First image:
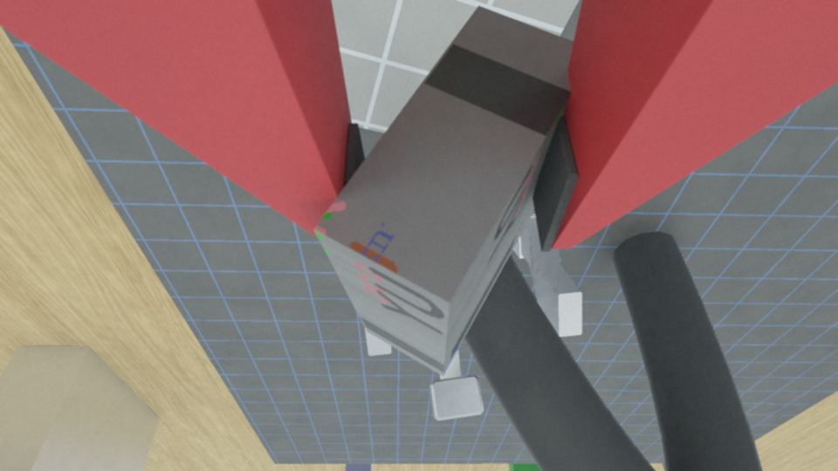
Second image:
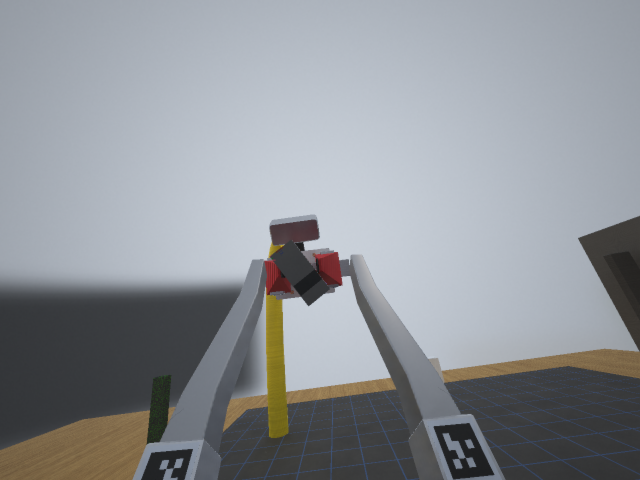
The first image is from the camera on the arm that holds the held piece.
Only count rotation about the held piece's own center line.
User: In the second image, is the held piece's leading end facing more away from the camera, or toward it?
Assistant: Toward

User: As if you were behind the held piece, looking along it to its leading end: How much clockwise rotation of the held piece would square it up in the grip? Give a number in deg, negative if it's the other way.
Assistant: -31

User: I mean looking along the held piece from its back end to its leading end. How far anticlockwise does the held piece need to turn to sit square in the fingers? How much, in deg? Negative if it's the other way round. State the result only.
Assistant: 31

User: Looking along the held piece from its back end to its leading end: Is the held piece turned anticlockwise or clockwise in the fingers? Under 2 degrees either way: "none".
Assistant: Clockwise

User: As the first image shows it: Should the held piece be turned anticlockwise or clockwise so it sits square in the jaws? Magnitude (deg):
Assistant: Anticlockwise, 31 degrees
